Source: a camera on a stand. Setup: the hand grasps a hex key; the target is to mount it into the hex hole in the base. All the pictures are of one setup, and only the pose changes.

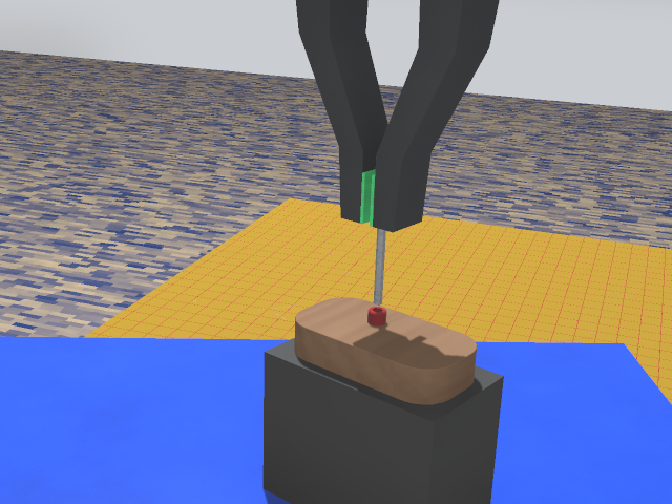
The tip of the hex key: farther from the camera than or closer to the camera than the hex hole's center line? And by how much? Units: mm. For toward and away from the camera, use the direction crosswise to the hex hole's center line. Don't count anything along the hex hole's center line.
0.0 mm

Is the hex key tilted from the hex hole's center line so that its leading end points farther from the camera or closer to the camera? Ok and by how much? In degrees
0.0 deg
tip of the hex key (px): (377, 303)
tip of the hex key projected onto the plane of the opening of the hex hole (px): (377, 309)

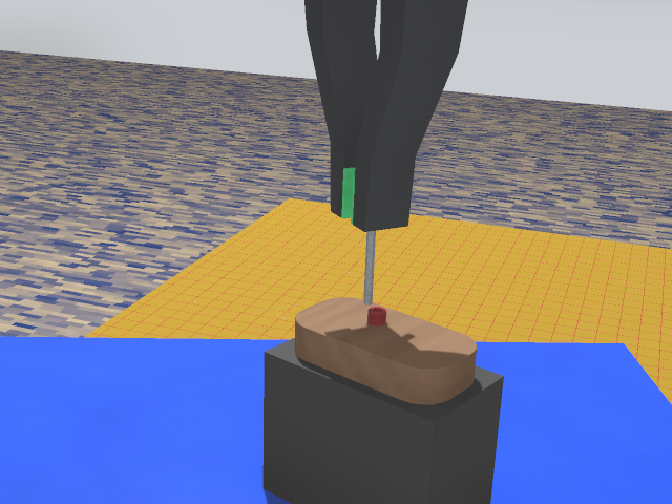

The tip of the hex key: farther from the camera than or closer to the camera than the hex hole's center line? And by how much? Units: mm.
0.9 mm farther

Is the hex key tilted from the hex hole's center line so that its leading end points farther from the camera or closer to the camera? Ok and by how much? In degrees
0.0 deg
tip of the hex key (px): (367, 303)
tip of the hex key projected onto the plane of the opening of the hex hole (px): (367, 308)

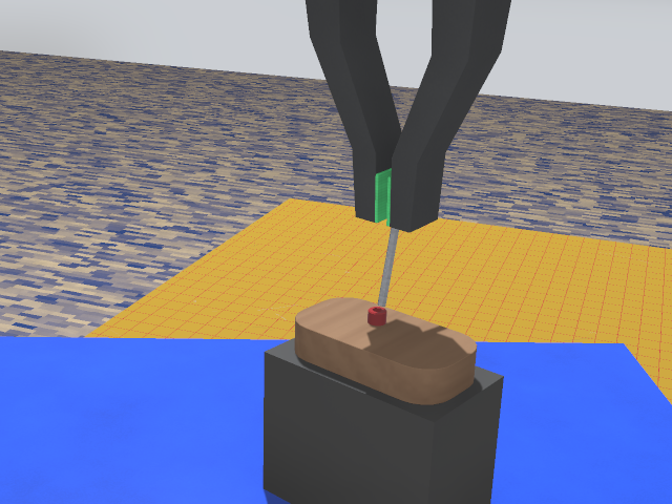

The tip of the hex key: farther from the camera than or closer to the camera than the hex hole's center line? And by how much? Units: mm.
0.6 mm closer

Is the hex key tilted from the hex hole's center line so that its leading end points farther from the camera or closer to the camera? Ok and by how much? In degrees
15.6 deg closer
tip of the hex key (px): (381, 305)
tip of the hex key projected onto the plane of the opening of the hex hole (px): (381, 310)

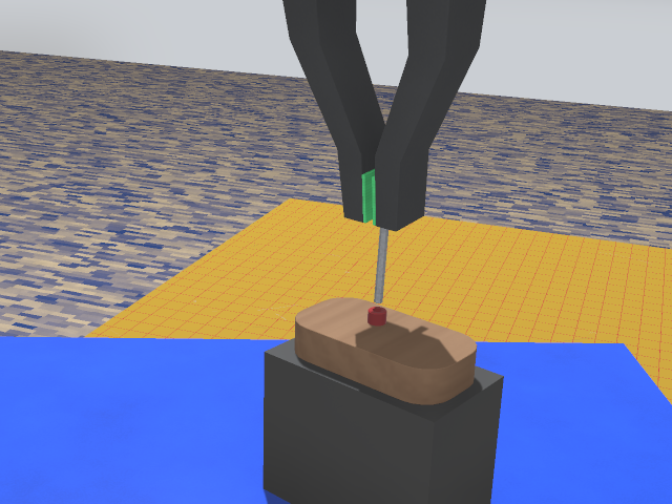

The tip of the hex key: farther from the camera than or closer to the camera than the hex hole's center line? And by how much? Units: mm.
3.2 mm farther

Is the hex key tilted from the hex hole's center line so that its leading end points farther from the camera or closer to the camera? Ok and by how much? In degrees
6.0 deg closer
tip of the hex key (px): (378, 302)
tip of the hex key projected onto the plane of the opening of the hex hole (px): (377, 306)

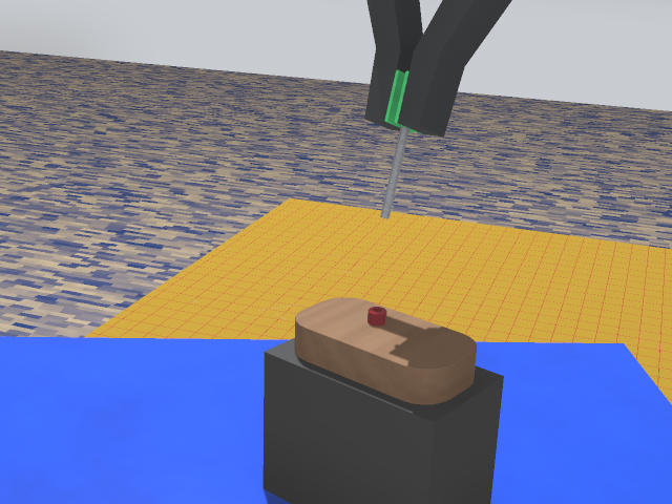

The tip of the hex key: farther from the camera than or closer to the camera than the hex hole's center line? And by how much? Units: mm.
0.6 mm closer

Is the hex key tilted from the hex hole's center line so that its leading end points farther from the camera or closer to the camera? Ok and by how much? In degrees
19.2 deg closer
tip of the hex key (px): (384, 218)
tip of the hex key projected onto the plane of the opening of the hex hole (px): (379, 310)

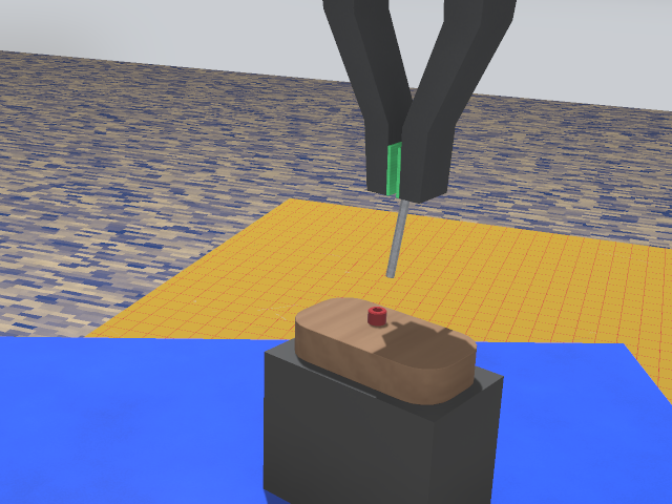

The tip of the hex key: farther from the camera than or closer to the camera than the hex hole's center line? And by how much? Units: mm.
6.9 mm farther

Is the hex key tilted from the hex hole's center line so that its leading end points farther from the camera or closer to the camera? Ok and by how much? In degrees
7.9 deg closer
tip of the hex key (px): (389, 277)
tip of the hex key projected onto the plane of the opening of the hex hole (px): (388, 303)

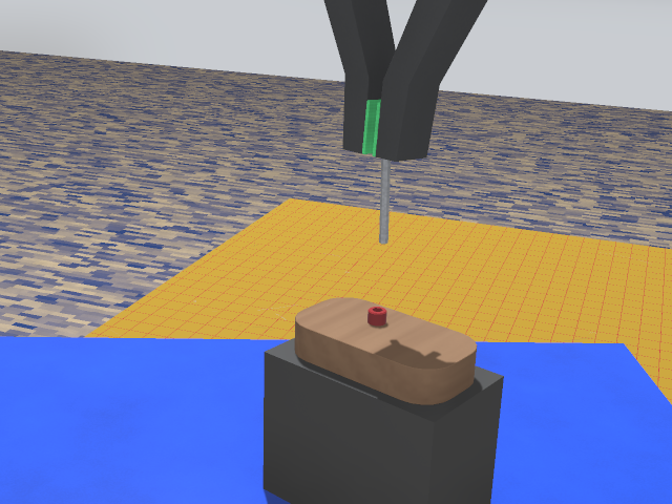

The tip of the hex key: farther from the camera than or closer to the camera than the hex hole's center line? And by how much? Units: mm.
1.0 mm closer

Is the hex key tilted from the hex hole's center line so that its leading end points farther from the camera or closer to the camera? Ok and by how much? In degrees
0.9 deg closer
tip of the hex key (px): (383, 242)
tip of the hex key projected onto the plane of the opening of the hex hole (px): (379, 311)

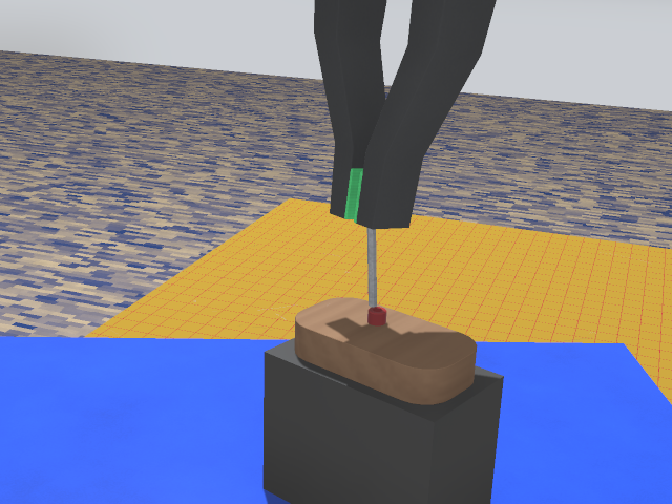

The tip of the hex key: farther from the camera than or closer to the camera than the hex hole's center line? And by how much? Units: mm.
1.4 mm farther

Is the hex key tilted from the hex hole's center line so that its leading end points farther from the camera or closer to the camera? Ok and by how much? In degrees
2.5 deg closer
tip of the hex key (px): (372, 306)
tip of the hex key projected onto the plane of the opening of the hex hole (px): (372, 308)
